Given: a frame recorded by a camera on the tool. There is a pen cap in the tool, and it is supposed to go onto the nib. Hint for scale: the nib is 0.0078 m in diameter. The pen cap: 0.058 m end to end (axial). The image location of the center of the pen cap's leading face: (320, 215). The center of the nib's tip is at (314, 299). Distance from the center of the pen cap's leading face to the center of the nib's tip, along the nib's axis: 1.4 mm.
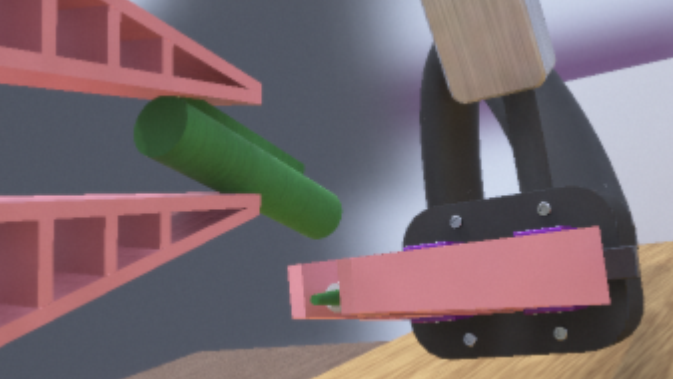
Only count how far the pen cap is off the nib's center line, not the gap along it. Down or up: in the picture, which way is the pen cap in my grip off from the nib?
up

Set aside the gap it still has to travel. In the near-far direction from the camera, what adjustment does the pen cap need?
Move it farther from the camera.

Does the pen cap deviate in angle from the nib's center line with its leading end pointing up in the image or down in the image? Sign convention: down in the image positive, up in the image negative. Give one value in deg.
13.2

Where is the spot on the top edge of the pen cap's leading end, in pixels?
(322, 191)

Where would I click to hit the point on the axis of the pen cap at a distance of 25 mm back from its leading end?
(261, 182)

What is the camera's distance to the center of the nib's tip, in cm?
19.6 cm

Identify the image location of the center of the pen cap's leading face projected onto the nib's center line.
(311, 300)

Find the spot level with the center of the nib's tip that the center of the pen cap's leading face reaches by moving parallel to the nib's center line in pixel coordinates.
(323, 215)

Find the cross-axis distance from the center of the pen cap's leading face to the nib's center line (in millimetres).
19
